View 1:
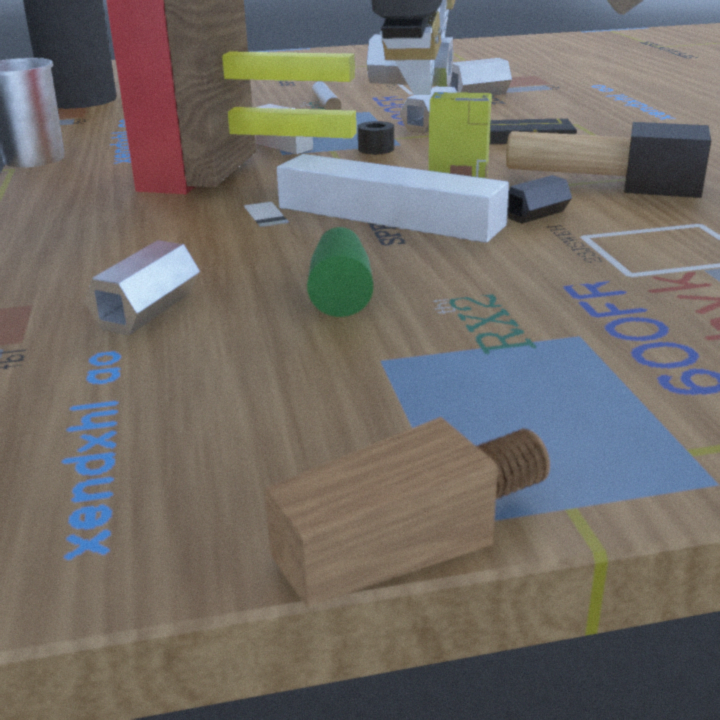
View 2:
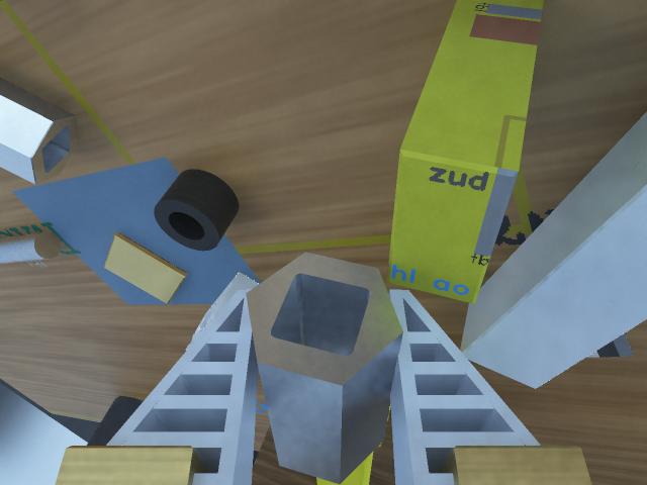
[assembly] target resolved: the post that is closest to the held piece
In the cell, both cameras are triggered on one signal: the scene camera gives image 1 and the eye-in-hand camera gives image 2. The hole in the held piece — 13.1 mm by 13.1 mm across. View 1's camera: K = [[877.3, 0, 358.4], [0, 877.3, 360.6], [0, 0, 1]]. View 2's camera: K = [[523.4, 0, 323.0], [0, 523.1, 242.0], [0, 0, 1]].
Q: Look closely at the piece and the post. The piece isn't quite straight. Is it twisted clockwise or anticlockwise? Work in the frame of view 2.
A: anticlockwise

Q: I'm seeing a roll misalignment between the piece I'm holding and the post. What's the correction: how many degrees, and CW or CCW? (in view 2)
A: 1.9° CW

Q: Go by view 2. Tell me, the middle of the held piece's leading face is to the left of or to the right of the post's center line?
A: left

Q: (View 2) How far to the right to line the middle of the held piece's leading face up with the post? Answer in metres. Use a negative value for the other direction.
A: 0.005

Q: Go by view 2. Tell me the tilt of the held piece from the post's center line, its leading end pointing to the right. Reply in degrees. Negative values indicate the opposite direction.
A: -0.5

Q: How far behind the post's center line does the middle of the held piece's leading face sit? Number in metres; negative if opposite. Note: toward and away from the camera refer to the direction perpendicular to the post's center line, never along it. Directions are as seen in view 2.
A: -0.003

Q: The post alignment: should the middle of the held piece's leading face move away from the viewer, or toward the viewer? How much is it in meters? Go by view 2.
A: away, 0.003 m

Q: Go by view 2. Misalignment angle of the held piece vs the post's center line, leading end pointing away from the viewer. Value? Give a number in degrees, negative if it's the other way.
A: -1.4
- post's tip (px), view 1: (352, 67)
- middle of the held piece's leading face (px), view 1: (371, 58)
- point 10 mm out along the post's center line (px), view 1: (370, 68)
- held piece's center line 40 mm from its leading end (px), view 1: (445, 62)
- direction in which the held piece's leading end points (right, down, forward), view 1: [-0.97, -0.11, 0.20]
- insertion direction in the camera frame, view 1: [-0.97, -0.09, 0.21]
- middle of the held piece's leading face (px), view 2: (325, 424)
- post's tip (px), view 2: (346, 429)
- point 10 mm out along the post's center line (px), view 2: (346, 411)
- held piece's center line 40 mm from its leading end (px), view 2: (322, 321)
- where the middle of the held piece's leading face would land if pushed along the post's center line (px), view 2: (326, 441)
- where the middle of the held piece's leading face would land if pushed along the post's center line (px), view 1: (353, 58)

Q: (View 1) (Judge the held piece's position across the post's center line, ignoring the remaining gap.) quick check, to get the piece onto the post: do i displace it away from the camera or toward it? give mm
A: toward the camera, 3 mm
